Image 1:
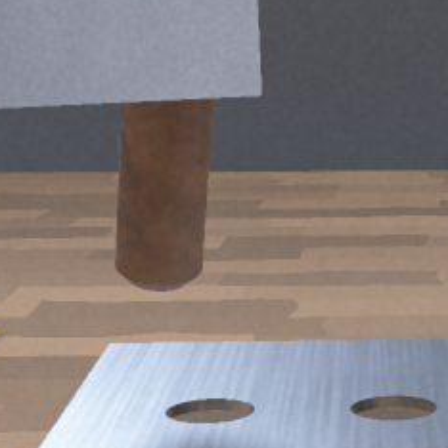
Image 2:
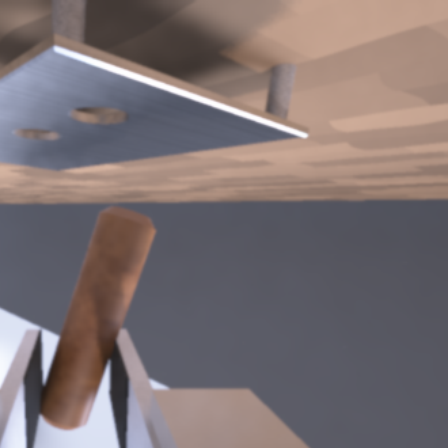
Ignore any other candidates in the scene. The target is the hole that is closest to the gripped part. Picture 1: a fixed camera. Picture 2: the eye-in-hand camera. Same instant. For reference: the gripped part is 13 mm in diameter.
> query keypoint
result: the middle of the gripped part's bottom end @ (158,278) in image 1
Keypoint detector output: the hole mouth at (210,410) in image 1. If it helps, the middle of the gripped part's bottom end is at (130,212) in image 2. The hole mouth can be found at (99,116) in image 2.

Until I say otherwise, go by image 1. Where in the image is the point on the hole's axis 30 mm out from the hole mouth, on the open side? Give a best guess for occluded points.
(204,215)
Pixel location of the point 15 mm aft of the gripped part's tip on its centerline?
(163,187)
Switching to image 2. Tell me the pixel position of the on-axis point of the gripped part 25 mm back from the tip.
(94,319)
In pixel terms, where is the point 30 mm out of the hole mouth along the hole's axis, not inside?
(89,257)
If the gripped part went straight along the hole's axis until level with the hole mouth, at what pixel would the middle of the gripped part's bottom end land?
(139,113)
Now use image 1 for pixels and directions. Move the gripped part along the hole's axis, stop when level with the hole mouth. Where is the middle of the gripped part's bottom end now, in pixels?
(162,403)
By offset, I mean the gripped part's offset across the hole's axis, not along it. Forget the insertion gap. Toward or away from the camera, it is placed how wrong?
Too far away from the camera
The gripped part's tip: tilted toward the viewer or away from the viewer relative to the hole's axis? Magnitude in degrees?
away, 14.2°
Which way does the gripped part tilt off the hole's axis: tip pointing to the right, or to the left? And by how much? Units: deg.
left, 4.3°
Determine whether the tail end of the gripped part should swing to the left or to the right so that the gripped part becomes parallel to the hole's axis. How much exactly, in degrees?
left, 4.3°
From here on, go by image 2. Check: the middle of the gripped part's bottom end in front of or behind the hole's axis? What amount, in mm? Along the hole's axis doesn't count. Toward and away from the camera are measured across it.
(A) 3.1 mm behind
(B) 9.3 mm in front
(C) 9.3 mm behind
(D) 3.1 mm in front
D
